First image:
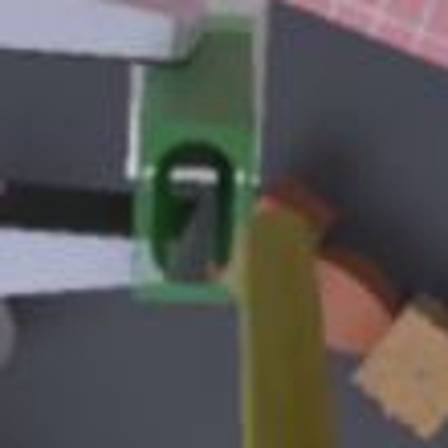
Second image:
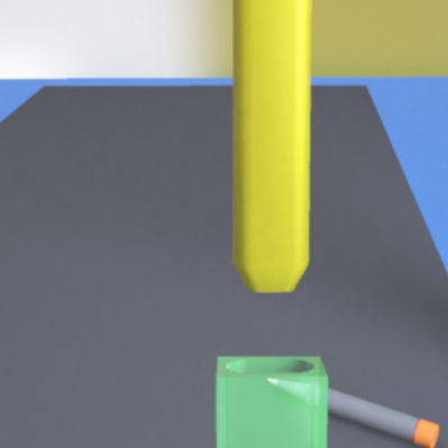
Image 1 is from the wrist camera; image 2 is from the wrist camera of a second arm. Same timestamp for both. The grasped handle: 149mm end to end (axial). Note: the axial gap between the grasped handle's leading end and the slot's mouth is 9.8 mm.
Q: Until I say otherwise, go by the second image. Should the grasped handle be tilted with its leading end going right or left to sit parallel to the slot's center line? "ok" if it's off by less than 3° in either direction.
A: ok
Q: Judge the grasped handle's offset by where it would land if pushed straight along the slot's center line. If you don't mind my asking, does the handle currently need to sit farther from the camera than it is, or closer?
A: closer
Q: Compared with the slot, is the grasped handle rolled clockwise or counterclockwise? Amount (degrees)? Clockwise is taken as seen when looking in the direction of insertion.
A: counterclockwise, 2°
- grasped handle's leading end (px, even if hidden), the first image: x=276, y=260
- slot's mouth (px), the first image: x=193, y=213
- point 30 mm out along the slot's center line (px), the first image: x=188, y=349
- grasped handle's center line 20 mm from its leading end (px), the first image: x=282, y=356
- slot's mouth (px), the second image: x=270, y=365
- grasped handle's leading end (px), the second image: x=270, y=289
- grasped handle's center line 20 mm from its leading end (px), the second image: x=271, y=156
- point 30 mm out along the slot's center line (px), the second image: x=271, y=154
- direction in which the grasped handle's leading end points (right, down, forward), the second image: [0.00, 0.99, 0.12]
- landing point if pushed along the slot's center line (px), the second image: x=270, y=353
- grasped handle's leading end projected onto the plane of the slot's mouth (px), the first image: x=274, y=220
